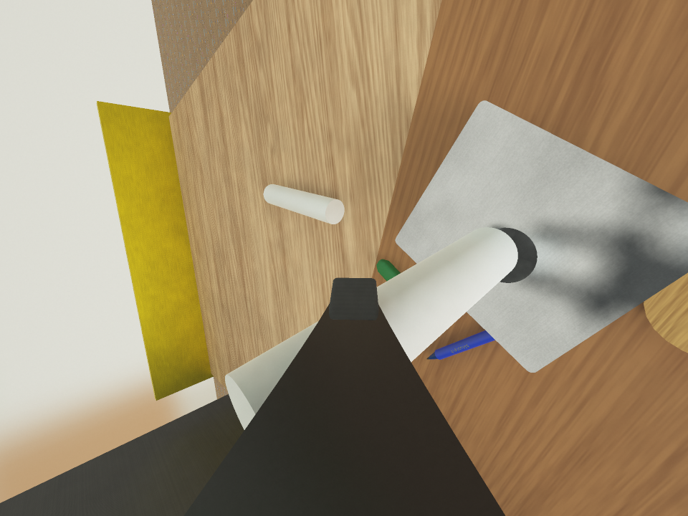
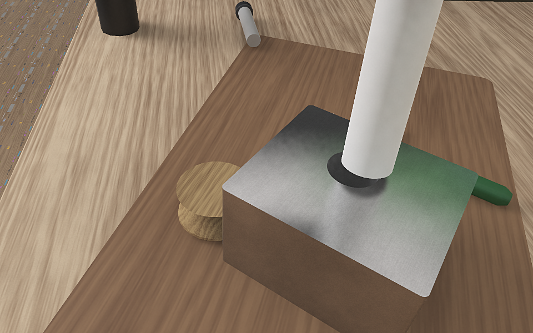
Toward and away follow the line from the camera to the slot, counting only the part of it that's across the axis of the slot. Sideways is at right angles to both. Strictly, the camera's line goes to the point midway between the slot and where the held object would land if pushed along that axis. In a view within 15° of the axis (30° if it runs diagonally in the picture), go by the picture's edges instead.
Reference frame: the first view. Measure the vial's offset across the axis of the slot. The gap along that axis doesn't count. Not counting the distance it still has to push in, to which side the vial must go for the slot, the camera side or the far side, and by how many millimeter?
To the camera side, 4.4 mm.
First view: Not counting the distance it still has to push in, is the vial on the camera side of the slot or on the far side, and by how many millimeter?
On the far side, 4.4 mm.
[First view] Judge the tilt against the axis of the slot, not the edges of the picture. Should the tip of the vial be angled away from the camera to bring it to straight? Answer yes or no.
yes
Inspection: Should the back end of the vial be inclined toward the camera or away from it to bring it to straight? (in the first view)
The back end should be inclined 6.9° toward the camera.
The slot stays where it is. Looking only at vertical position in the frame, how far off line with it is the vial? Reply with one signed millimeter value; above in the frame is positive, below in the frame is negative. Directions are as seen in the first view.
+4.7 mm
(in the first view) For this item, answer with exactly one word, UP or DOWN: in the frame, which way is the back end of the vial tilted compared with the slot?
DOWN
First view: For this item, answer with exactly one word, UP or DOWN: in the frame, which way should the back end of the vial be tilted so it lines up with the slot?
UP
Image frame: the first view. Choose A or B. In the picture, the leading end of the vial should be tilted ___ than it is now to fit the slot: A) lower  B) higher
A
